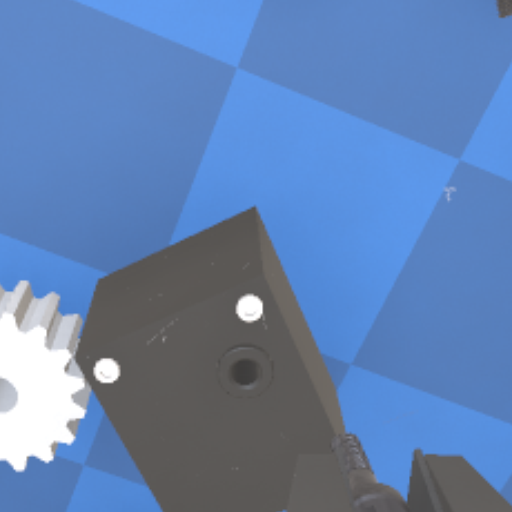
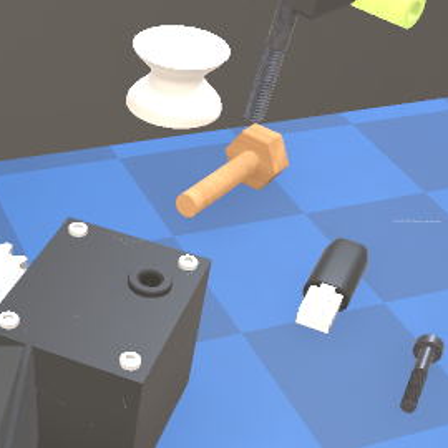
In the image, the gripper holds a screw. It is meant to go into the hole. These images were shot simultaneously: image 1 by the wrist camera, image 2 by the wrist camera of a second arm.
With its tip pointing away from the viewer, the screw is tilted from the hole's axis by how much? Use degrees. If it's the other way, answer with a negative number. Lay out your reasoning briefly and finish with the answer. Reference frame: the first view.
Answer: If it were straight, the screw would be seen about 30° from end-on
It's seen about 20° from end-on
Its rear end leans 30 - 20 = 10° toward the viewer, so its tip points away from the viewer
So: 10
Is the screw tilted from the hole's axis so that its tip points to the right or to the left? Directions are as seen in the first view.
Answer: left
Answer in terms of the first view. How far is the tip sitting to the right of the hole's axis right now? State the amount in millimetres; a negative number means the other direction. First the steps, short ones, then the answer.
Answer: Tip at [345, 445], hole at [245, 373]
Gap along the axis ≈ 51.5 mm
Pushed straight in, it lands at [318, 325]
Its miss has a component of 78.5 px to the right
Scale that way ≈ 4.7 px/mm
Offset = 78.5 / 4.7 = 16.7 mm
So: 16.7
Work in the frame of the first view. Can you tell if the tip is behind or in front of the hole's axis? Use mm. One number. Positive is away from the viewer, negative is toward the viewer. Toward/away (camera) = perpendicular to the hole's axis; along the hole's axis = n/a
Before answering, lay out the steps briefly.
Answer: The first view: tip at [345, 445], hole at [245, 373]
The second view: tip at [252, 119], hole at [150, 278]
Let g be the gap along the axis, d the offset away from the first view's camera, and s the offset to the right in the first view
s ≈ 16.7 mm
In the first view it looks 12.9 mm out along the axis: 0.43 g + 0.9 d - 0.08 s = 12.9
In the second view it looks 39.7 mm out along the axis: 0.79 g - 0.53 d - 0.32 s = 39.7
Solving: g = 51.2 mm, d = -8.7 mm
So: -8.7
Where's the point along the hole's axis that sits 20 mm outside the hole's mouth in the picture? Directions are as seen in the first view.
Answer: [247, 416]
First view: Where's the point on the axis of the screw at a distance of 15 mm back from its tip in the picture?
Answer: [357, 477]
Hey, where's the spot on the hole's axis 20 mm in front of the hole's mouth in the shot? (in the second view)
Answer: [158, 218]
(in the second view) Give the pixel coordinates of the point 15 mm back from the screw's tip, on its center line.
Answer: [272, 56]
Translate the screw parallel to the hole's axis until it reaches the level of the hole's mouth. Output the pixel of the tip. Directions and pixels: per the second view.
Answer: [217, 289]
